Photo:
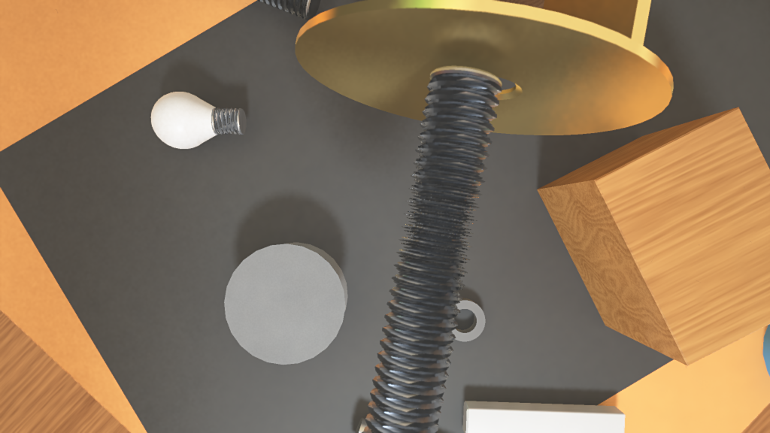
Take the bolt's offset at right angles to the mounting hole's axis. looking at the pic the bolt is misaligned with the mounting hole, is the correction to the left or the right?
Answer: to the right

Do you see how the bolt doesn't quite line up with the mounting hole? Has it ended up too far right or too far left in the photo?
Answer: It's ended up too far left.

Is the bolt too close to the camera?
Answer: Yes.
